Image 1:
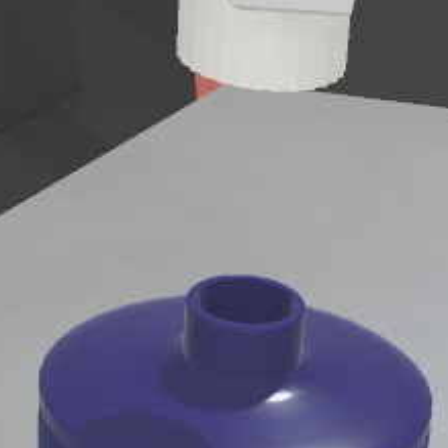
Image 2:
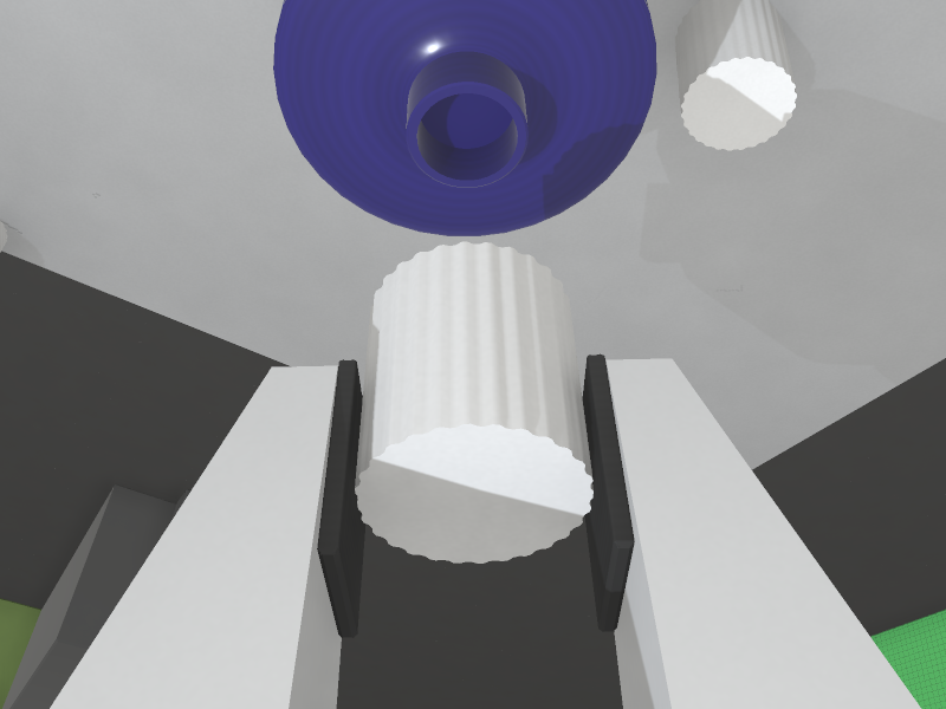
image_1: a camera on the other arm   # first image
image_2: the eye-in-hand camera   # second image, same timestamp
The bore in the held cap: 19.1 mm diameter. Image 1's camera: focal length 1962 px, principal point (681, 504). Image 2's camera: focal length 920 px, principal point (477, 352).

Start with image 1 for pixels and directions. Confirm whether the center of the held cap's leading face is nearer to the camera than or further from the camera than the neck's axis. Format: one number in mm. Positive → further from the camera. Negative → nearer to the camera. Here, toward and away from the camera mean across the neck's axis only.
0.1
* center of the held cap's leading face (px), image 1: (262, 59)
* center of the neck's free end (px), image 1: (246, 300)
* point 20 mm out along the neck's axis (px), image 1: (254, 183)
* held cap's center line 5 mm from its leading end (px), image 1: (264, 27)
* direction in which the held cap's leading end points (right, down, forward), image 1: [-0.17, 0.84, 0.52]
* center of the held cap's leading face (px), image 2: (470, 319)
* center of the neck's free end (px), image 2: (467, 138)
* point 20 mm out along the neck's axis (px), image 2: (469, 219)
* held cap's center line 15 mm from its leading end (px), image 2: (472, 414)
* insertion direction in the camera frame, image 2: [-0.02, -0.71, 0.70]
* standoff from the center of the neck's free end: 39.7 mm
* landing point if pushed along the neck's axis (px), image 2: (466, 139)
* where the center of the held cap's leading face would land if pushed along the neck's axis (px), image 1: (245, 300)
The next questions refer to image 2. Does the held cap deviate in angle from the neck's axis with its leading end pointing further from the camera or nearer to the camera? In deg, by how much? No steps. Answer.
0.4° nearer
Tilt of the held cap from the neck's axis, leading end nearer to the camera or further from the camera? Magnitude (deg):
0.4° nearer
